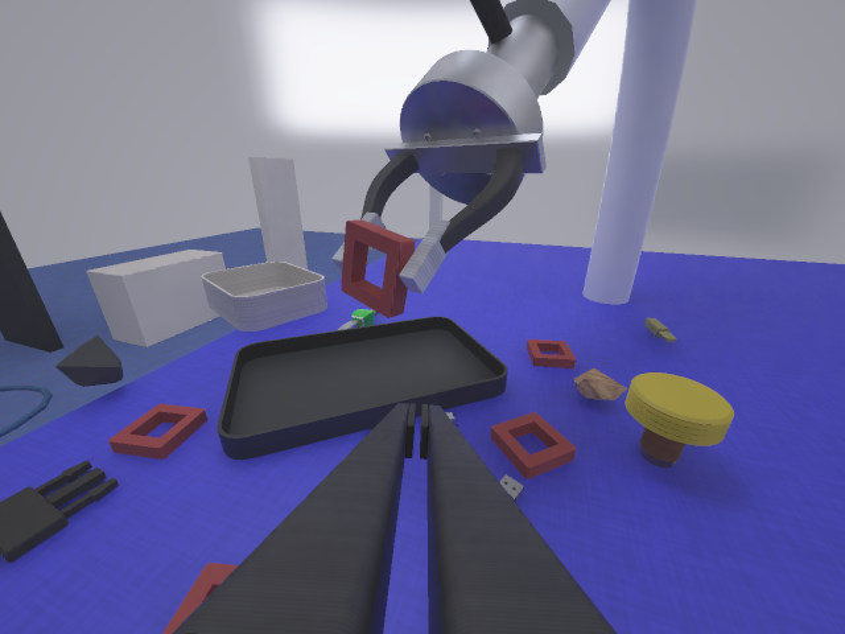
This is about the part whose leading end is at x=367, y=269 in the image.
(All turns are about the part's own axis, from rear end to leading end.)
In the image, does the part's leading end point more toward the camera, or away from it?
toward

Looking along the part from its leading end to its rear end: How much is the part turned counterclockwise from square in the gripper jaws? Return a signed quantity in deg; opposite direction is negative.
-10

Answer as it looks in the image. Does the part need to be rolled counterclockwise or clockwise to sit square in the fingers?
counterclockwise
